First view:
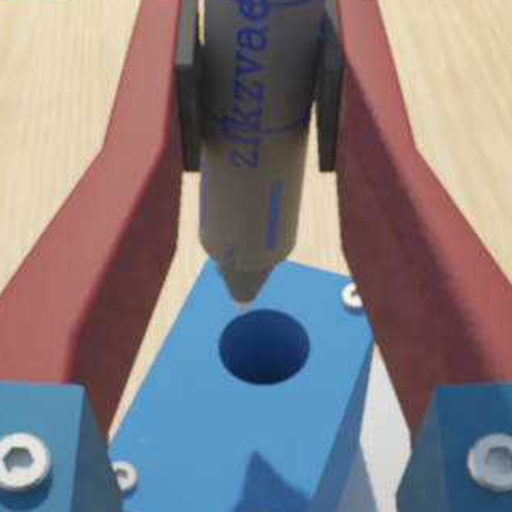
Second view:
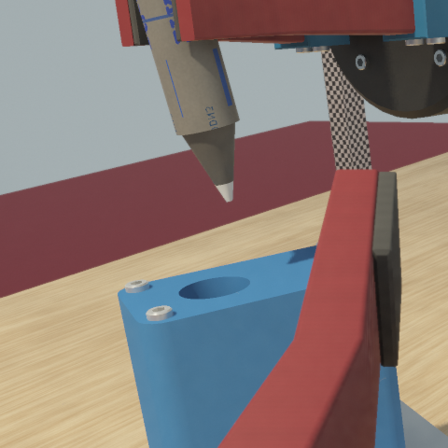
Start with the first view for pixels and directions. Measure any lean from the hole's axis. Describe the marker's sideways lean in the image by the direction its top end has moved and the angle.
Right, 4.8°
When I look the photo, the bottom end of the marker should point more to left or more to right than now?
right
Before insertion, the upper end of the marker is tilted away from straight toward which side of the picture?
Right
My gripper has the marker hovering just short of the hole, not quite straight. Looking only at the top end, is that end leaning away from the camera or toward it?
Away from the camera.
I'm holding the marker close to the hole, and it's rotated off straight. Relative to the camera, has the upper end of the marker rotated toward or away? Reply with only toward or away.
away
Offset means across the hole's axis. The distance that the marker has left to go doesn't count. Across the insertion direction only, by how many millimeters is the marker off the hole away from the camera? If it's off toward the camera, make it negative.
-6.4 mm
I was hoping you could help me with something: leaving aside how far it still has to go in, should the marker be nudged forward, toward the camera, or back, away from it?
back
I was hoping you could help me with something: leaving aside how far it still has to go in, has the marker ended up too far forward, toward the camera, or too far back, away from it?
forward
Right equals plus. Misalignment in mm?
-3.8 mm
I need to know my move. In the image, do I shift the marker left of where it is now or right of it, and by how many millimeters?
Right of it, 3.8 mm
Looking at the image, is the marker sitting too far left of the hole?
Yes
